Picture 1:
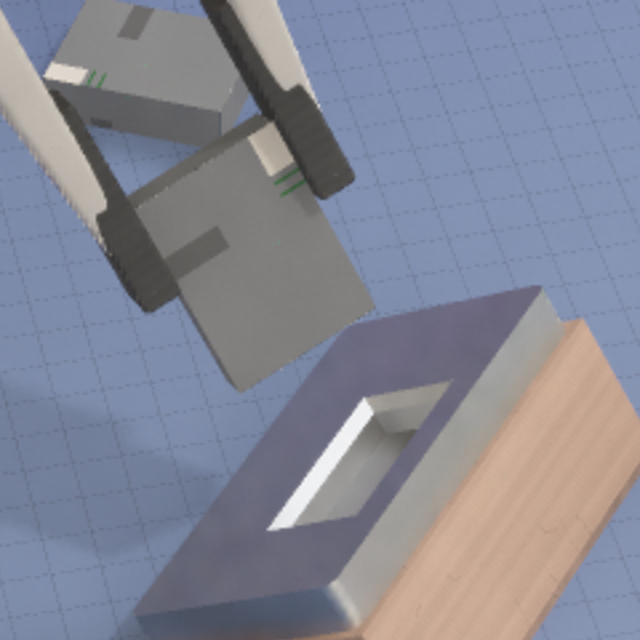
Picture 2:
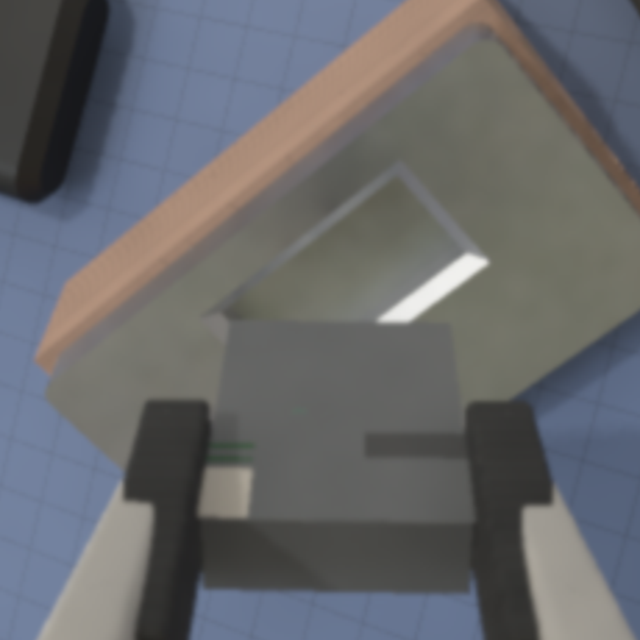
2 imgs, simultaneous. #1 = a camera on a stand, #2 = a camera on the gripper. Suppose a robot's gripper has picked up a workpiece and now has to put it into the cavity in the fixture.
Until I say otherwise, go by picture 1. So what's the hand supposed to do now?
Tilt the workpiece's rear end 4° nearer to the camera, pivoting on its leading end. Roll it 40° anticlockwise, as seen from its rear end. Shift the workpiece 2.9 mm further from the camera. Then push it straight in.
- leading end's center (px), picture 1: (301, 345)
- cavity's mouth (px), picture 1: (360, 455)
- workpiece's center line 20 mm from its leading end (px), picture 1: (241, 239)
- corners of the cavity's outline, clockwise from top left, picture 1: (368, 403), (438, 389), (352, 509), (281, 521)
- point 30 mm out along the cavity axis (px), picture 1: (271, 307)
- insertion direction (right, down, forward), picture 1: [0.51, 0.73, 0.46]
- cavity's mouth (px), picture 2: (342, 290)
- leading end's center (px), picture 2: (340, 353)
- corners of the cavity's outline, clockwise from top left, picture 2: (218, 319), (398, 180), (468, 260), (290, 391)
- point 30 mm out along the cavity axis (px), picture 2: (347, 406)
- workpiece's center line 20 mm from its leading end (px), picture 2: (337, 459)
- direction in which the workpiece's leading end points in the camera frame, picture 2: [0.03, -0.50, 0.87]
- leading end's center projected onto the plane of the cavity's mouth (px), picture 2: (336, 270)
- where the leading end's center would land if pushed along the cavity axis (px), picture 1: (369, 458)
